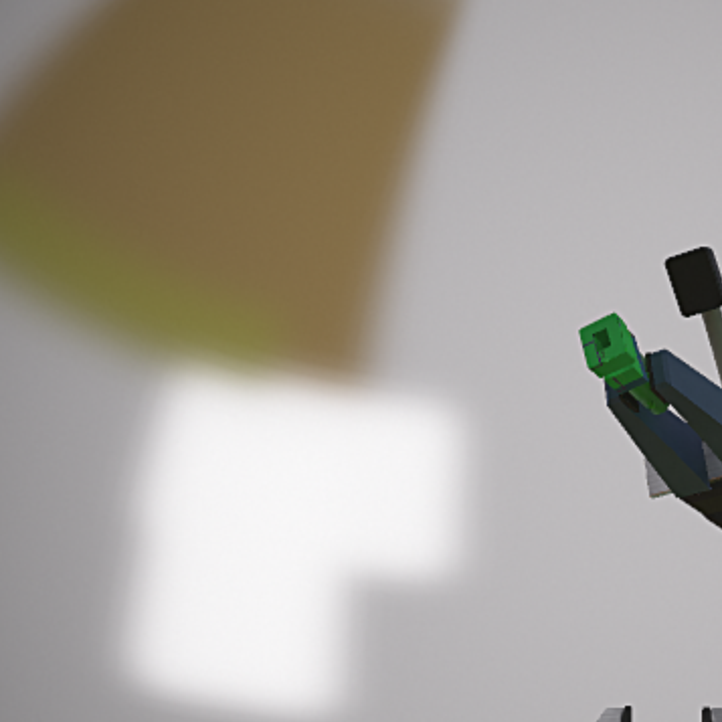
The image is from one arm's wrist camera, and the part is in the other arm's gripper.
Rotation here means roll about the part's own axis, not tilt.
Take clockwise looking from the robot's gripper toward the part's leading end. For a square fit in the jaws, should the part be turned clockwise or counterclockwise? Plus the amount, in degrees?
counterclockwise, 8°

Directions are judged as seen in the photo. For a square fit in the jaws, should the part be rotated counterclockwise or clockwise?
clockwise
